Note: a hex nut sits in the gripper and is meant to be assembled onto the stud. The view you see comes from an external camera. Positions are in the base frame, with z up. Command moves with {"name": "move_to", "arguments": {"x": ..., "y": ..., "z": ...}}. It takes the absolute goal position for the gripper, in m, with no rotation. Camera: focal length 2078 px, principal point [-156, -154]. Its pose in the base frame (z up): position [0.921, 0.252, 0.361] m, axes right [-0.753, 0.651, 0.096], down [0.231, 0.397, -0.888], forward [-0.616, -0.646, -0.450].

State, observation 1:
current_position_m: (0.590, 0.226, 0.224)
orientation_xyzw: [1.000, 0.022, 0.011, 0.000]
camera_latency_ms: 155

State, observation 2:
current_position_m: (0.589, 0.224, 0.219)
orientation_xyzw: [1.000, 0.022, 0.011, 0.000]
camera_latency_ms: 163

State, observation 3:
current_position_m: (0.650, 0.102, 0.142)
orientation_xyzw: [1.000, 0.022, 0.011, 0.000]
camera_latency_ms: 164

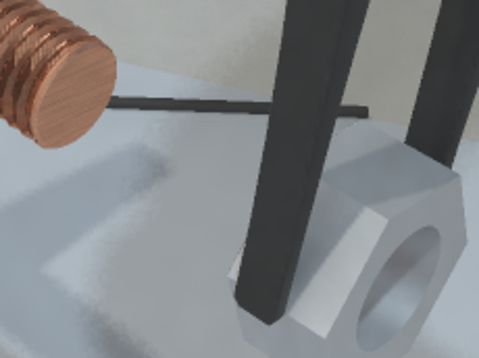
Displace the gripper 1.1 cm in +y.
{"name": "move_to", "arguments": {"x": 0.650, "y": 0.113, "z": 0.142}}

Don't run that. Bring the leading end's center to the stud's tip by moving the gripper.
{"name": "move_to", "arguments": {"x": 0.654, "y": 0.051, "z": 0.142}}

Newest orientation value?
[1.000, 0.022, 0.011, 0.000]
